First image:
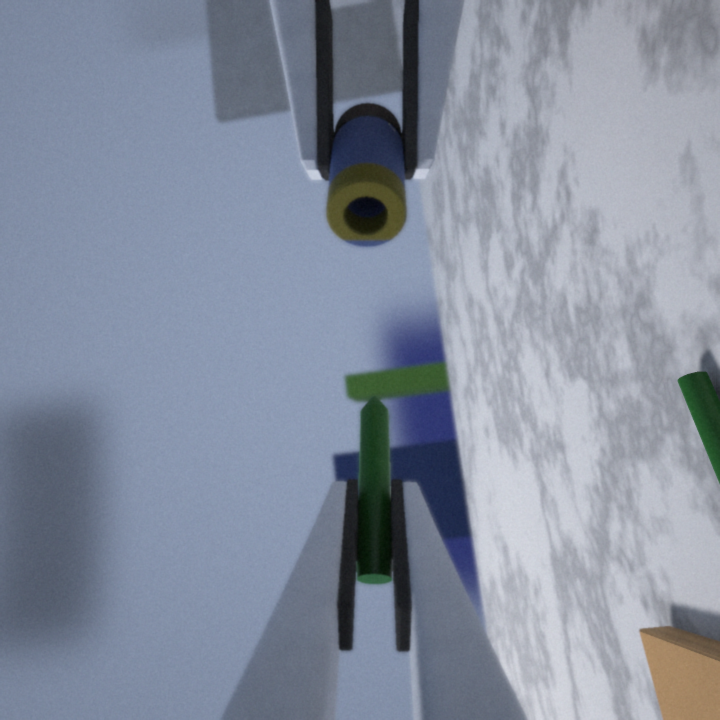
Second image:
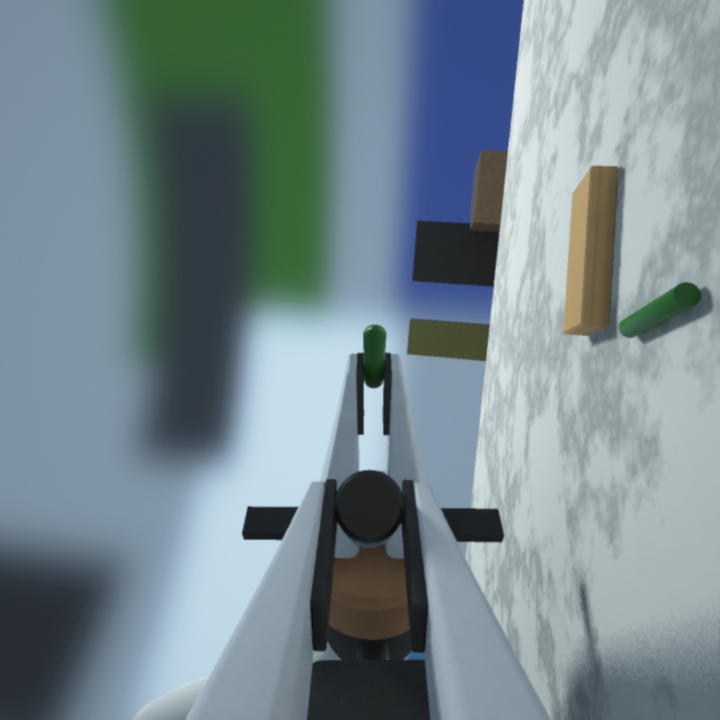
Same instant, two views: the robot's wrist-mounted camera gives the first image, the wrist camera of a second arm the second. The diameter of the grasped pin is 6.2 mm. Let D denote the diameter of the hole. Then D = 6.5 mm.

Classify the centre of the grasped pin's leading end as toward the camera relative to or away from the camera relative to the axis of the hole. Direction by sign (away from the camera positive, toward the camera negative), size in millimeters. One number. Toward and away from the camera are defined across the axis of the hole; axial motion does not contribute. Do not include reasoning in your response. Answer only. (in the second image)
45.8
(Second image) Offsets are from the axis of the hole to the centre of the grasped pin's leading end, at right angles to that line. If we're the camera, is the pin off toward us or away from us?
away from us
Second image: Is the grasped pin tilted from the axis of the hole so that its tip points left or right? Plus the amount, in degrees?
0 degrees
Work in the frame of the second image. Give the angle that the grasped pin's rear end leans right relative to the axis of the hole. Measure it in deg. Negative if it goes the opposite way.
0
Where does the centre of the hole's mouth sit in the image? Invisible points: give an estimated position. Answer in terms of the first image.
(366,216)
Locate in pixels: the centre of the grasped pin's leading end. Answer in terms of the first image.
(374,397)
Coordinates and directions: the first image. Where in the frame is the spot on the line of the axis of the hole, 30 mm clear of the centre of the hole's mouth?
(363,378)
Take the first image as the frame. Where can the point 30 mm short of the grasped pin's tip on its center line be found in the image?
(374,536)
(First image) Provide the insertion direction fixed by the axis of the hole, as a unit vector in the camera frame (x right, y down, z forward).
[0.02, -0.77, 0.63]
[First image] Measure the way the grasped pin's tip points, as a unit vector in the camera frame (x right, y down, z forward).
[0.02, -0.77, 0.63]
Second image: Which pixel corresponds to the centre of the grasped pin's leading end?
(374,328)
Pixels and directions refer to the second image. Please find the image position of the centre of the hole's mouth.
(369,517)
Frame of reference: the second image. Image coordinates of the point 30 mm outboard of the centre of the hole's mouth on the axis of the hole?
(369,528)
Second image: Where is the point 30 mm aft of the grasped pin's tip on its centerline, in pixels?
(373,371)
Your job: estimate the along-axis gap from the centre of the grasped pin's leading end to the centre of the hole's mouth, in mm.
1.2 mm
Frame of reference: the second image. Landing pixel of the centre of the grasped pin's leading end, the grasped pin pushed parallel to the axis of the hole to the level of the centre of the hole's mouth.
(374,326)
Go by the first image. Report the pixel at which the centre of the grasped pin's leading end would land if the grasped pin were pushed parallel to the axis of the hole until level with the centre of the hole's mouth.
(374,393)
